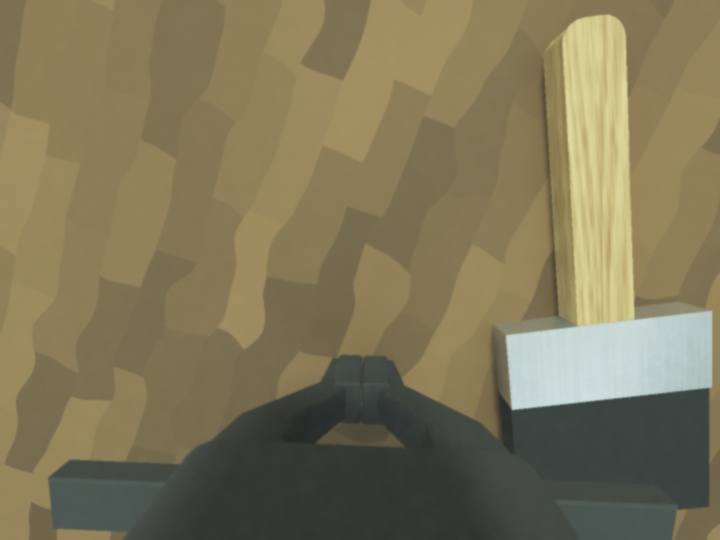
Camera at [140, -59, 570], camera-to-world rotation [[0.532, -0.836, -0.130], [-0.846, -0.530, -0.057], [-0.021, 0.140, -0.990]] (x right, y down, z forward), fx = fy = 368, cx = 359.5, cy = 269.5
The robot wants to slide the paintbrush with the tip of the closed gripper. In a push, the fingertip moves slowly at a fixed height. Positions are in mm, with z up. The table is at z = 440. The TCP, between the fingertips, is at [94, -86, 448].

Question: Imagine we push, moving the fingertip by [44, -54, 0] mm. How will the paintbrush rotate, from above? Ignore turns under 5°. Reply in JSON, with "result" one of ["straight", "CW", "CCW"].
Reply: {"result": "straight"}
